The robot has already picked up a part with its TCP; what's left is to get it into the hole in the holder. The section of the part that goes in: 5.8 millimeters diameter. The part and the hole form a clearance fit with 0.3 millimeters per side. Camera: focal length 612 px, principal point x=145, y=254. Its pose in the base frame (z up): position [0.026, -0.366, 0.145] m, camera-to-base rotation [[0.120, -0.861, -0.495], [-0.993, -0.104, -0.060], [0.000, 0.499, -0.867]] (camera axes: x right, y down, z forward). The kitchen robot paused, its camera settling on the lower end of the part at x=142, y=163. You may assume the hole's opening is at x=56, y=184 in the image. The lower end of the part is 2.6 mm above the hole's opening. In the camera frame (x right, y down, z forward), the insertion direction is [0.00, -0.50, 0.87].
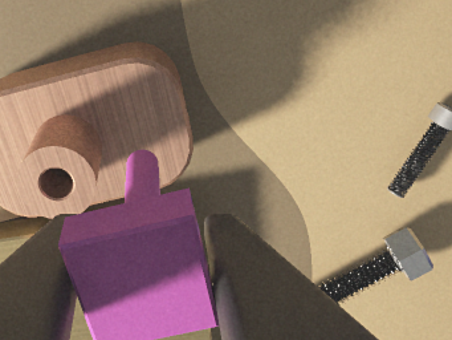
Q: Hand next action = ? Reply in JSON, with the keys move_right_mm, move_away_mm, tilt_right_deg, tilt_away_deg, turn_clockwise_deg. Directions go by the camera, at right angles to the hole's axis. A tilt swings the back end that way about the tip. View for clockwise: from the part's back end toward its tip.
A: {"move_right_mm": -15.0, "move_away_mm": 8.2, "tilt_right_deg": 0, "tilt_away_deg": 0, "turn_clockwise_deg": 0}
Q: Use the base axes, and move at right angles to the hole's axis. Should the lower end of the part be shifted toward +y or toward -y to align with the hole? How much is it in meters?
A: +y, 0.0156 m
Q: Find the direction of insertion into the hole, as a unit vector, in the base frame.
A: [0.00, 0.00, -1.00]
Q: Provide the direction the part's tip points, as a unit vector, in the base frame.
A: [0.00, 0.00, -1.00]
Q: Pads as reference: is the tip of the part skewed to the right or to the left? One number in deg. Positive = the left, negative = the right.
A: 0
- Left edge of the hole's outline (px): x=40, y=181
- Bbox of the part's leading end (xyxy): [129, 150, 156, 176]
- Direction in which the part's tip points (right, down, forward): [0.00, -0.50, 0.87]
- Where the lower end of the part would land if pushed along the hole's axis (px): x=142, y=158
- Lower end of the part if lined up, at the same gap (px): x=54, y=189
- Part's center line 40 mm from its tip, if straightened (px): x=141, y=282
